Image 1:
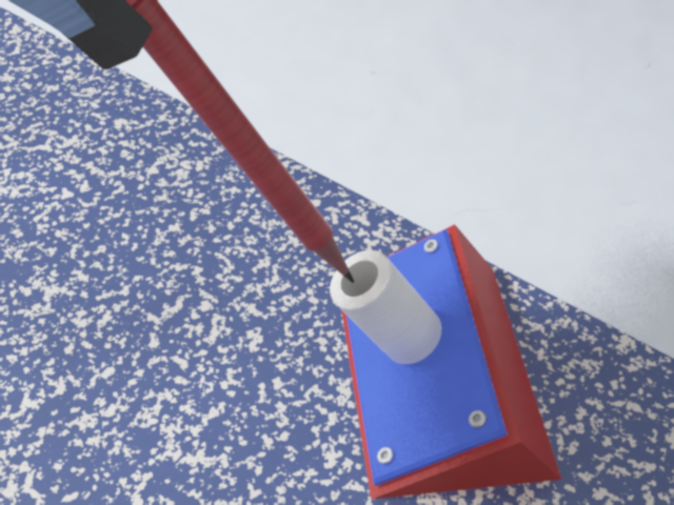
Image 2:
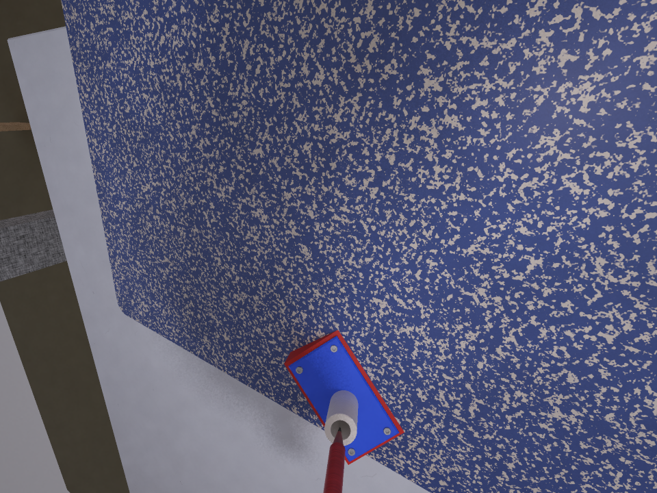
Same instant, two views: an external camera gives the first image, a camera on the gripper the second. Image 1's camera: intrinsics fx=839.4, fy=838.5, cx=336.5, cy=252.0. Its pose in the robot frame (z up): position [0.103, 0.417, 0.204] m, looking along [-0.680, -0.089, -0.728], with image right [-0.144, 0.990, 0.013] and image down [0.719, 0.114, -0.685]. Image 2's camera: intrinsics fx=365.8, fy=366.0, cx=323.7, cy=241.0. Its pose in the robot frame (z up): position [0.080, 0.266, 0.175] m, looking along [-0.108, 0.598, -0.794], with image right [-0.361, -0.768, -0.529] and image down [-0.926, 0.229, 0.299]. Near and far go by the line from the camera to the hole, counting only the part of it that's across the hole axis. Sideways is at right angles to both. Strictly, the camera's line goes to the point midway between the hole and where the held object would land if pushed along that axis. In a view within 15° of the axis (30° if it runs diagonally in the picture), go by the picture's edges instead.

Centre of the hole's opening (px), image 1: (359,278)
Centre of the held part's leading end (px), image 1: (353,281)
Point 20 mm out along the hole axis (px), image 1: (319,235)
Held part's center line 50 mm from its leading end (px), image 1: (247,147)
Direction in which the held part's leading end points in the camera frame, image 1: [0.48, 0.61, 0.63]
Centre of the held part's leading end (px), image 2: (339,428)
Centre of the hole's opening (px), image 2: (340,430)
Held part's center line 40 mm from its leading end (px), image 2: (333,483)
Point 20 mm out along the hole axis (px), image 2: (337,451)
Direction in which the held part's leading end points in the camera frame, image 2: [0.11, -0.10, 0.99]
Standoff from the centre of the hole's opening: 1.9 mm
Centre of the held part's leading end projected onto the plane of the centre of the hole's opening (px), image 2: (340,426)
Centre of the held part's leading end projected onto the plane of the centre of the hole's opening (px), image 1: (356,285)
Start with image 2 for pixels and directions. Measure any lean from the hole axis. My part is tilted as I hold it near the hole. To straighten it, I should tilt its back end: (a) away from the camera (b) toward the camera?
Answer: b
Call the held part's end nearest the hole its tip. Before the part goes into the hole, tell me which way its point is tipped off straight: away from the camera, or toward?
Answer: Toward
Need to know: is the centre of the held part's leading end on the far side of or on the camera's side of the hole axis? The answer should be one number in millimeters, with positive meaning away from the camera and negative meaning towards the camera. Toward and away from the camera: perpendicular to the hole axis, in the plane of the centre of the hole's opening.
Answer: -2.2
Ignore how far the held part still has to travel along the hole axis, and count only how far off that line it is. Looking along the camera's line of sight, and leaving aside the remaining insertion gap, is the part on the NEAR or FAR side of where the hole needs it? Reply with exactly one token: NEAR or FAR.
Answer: NEAR
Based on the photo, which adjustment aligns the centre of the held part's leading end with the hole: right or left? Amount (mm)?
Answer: Right, 0.5 mm
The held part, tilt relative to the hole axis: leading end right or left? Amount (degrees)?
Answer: Left, 1°
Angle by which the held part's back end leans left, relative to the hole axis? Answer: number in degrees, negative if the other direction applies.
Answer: -1
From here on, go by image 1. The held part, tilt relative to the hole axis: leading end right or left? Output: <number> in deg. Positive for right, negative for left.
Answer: -4
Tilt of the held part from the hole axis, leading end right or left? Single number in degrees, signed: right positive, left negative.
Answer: -4
